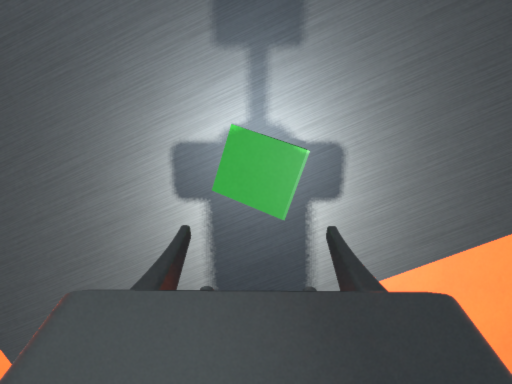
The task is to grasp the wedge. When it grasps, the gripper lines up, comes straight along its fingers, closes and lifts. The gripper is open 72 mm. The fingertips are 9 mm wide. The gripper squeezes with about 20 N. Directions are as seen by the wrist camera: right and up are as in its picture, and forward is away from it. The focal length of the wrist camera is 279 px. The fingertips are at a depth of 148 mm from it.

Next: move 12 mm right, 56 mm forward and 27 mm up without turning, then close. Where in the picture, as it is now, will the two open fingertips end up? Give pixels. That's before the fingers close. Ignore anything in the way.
[224, 183] and [323, 183]

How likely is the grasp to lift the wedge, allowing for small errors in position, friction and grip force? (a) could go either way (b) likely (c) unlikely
c

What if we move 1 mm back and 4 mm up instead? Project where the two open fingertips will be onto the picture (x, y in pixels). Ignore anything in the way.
[190, 223] and [326, 224]

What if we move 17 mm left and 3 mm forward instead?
[160, 230] and [292, 231]
